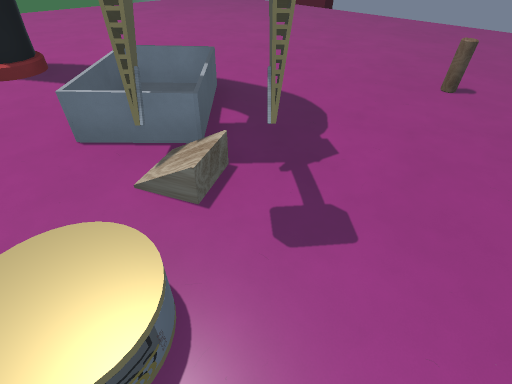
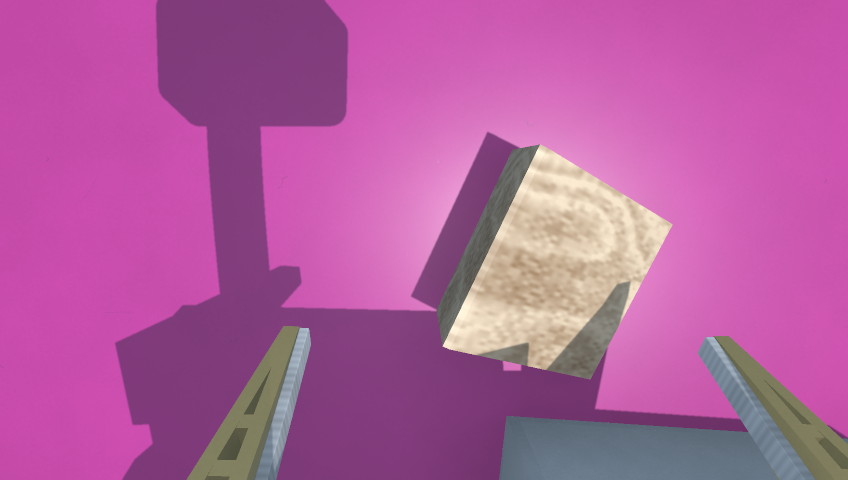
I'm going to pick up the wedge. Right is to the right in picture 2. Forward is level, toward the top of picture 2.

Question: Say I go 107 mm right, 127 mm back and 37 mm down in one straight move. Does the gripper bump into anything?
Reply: Yes
